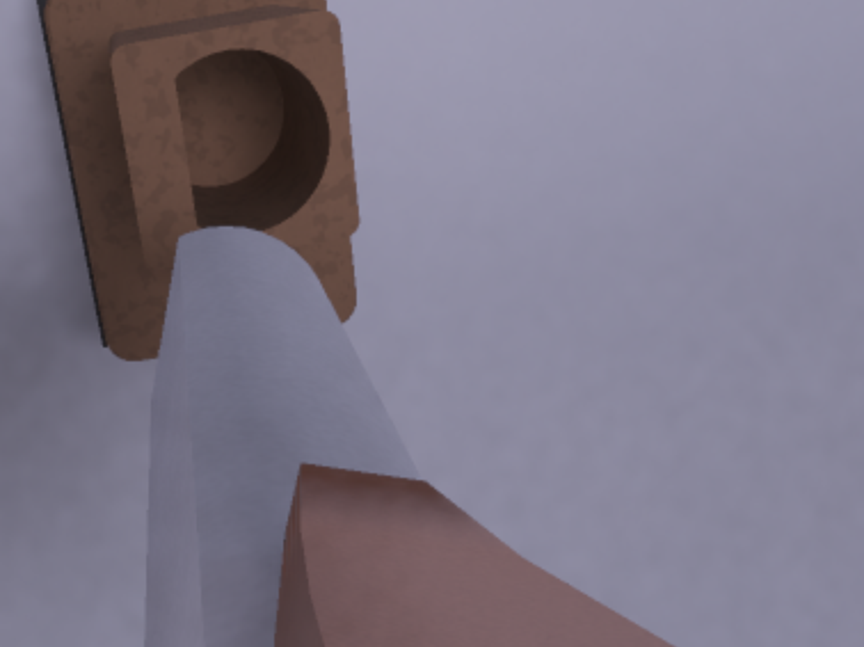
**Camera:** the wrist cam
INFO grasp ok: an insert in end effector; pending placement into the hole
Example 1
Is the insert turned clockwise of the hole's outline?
Yes.
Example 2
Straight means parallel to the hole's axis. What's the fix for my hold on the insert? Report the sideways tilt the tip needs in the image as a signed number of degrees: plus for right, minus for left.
-3°
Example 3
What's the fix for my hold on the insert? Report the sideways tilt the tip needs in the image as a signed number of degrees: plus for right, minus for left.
-3°
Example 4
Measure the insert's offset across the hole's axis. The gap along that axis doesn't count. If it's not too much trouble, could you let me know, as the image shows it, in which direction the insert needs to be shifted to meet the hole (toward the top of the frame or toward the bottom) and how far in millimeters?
Toward the top of the frame, 17.6 mm
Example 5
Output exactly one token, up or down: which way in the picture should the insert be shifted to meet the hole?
up
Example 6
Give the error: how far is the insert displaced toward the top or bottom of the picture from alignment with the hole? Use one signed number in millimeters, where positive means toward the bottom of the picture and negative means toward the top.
+17.6 mm
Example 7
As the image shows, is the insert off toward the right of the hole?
No
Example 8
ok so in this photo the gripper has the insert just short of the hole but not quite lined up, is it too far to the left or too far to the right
too far to the left
